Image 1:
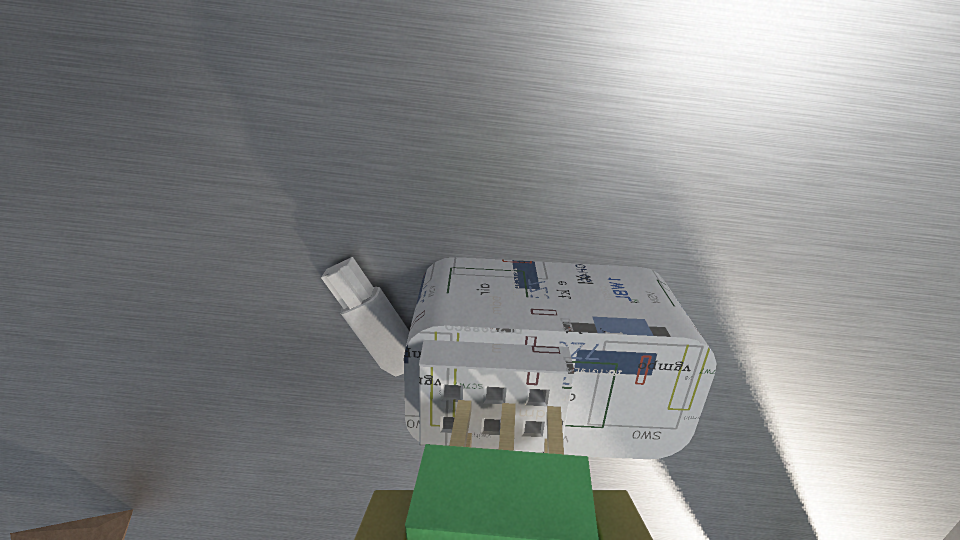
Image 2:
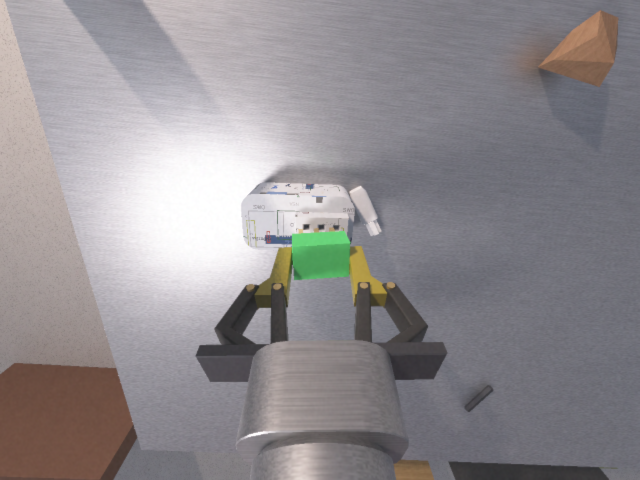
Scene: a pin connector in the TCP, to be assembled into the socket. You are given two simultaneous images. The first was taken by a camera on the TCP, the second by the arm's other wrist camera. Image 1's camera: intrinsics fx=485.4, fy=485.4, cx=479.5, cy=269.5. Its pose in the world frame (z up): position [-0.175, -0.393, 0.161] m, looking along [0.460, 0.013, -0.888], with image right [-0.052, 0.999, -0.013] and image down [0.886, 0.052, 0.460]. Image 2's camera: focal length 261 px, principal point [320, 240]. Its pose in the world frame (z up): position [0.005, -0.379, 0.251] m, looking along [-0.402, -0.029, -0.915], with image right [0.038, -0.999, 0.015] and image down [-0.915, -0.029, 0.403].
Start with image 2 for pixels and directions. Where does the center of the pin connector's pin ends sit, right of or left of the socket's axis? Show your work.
Leading end at [316, 237], socket at [321, 235]
Gap along the axis ≈ 4.9 mm
Pushed straight in, it lands at [316, 235]
Its miss has a component of 5.0 px left
Scale that way ≈ 1.24 px/mm
Offset = 5.0 / 1.24 = 4.0 mm
Answer: left
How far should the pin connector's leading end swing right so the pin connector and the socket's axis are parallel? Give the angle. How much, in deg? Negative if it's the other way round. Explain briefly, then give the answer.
Leading end at [316, 237]
30 mm back along its center line: [319, 254]
If it were straight, that would be at [316, 254]
The difference has a component of 3.7 px right
At about 1.46 px/mm, that's 3.7 / 1.46 = 2.5 mm
Its back end leans asin(2.5 / 30) = 5° that way, so its leading end points left
Answer: 5
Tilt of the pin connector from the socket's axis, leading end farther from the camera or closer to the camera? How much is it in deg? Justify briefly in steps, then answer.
Leading end at [316, 237]
30 mm back along its center line: [319, 254]
If it were straight, that would be at [316, 254]
The difference has a component of 0.0 px closer to the camera
At about 1.3 px/mm, that's 0.0 / 1.3 = 0.0 mm
Its back end leans asin(0.0 / 30) = 0° that way
Answer: 0°
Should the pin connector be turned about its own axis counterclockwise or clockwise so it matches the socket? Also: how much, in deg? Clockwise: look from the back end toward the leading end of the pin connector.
clockwise, 3°
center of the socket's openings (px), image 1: [493, 411]
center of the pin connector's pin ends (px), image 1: [508, 424]
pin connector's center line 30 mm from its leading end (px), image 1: [502, 524]
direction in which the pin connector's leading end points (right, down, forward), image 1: [0.10, -0.46, 0.88]
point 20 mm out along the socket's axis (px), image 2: [321, 245]
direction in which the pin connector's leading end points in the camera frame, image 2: [-0.10, -0.40, 0.91]
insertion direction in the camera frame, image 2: [-0.01, -0.40, 0.92]
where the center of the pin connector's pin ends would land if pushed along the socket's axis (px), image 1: [507, 411]
